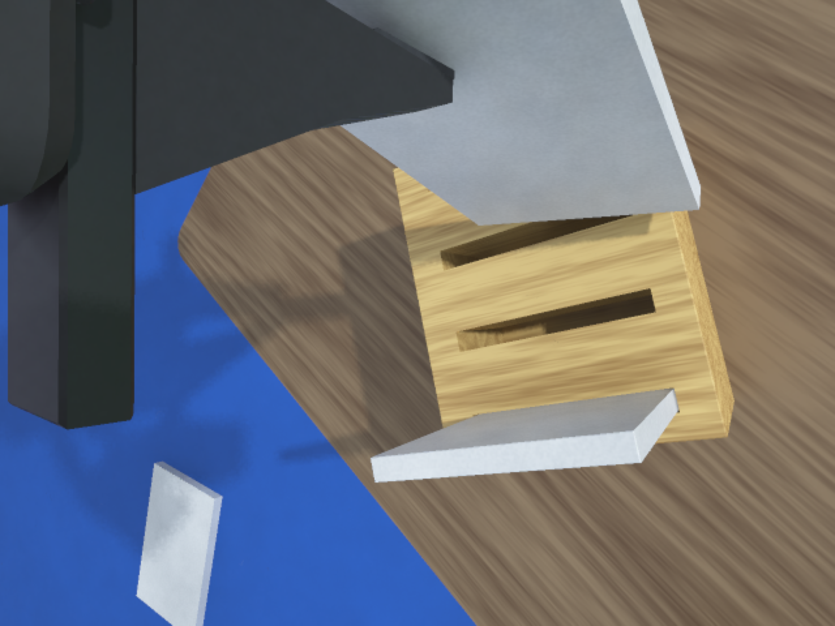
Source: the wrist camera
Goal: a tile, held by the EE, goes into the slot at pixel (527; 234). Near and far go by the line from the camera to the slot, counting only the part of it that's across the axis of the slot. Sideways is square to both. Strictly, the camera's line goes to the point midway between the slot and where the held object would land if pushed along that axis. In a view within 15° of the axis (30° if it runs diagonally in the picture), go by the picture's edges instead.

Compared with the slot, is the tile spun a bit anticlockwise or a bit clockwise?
clockwise
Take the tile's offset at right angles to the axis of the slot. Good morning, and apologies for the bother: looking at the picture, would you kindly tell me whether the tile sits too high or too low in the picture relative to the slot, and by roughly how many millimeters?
Too high, by 12.0 mm
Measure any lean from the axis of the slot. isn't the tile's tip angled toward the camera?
yes
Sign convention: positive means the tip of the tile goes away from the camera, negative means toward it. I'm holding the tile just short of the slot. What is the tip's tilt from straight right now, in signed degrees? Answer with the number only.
-8
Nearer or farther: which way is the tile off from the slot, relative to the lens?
Nearer
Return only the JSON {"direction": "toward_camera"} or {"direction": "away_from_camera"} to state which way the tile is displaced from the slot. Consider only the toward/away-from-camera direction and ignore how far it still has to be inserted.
{"direction": "toward_camera"}
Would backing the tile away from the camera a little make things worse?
No
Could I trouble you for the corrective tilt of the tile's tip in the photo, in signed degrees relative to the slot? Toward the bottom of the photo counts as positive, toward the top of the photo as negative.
-10°
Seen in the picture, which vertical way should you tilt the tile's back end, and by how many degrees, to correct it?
Down, 10°
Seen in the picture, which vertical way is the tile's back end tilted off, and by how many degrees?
Up, 10°
